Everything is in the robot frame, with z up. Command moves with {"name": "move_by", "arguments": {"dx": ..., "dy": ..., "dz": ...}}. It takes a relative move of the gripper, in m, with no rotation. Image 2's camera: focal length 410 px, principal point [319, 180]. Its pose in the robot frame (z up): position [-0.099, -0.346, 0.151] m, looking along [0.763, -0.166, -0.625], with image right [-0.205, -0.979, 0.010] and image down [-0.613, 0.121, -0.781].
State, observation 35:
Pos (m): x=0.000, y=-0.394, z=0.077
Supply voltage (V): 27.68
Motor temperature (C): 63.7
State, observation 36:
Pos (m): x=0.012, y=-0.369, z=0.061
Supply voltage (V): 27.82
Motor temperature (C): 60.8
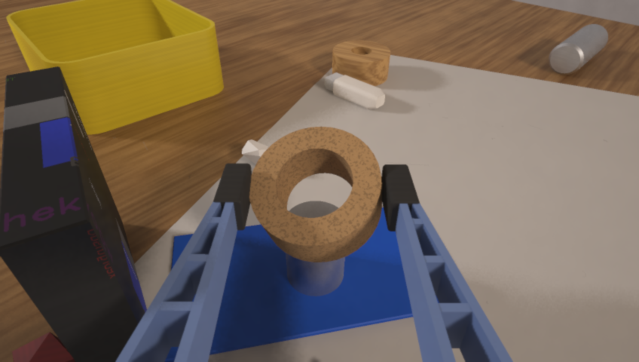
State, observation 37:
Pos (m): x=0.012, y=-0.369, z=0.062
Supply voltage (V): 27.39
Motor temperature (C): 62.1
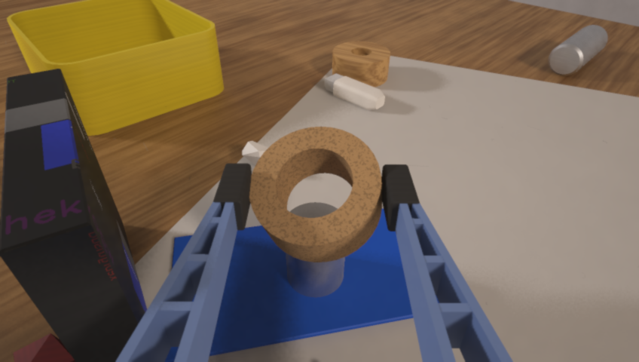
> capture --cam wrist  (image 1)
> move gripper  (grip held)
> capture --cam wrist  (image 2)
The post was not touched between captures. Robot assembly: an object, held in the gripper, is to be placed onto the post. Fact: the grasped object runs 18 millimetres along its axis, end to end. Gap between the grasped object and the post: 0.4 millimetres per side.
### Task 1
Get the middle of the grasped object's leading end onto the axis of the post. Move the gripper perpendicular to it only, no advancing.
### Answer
{"name": "move_by", "arguments": {"dx": 0.005, "dy": 0.001, "dz": 0.000}}

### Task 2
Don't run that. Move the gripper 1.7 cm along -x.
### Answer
{"name": "move_by", "arguments": {"dx": -0.017, "dy": 0.000, "dz": 0.000}}
